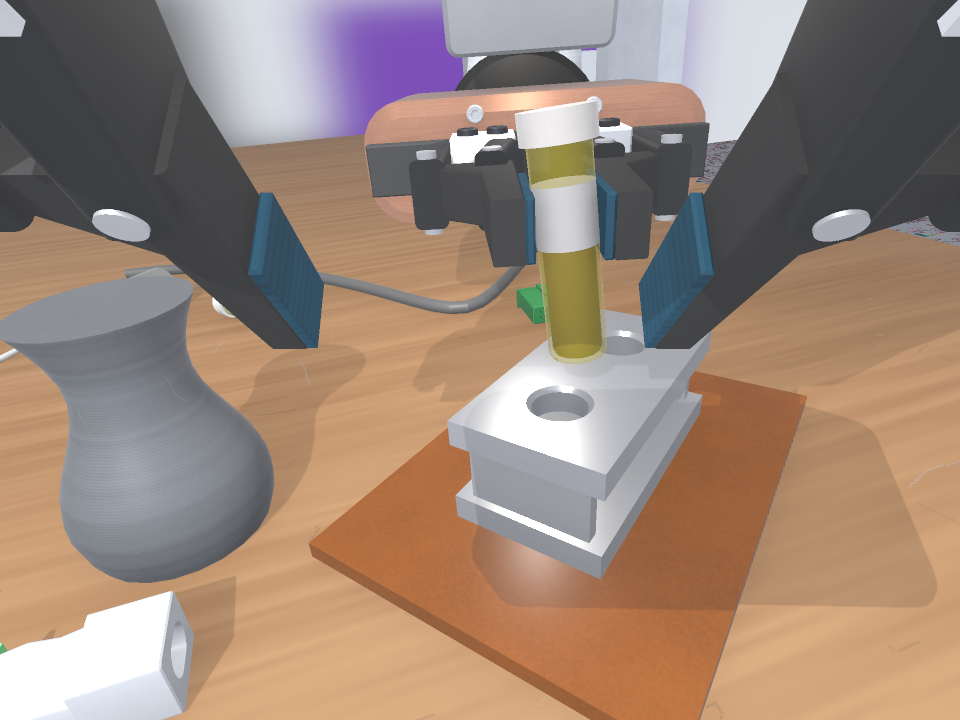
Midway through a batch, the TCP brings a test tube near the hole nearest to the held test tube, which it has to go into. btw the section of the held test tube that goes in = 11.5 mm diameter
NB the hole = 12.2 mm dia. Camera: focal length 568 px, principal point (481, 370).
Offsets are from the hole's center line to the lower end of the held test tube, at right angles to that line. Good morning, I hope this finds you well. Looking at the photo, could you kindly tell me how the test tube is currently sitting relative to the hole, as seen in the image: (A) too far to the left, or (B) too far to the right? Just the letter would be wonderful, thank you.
B
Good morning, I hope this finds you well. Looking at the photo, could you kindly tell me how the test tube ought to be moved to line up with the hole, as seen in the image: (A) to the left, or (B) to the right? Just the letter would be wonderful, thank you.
A
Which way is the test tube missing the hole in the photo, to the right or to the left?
It's missing it to the right.
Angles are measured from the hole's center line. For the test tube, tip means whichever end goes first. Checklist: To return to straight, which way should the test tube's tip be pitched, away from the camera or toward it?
The tip should be pitched 2° away from the camera.
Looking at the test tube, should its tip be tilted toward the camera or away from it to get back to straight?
away
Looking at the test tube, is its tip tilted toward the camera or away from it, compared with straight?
toward
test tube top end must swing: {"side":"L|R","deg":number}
{"side":"R","deg":6}
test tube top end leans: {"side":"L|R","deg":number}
{"side":"L","deg":6}
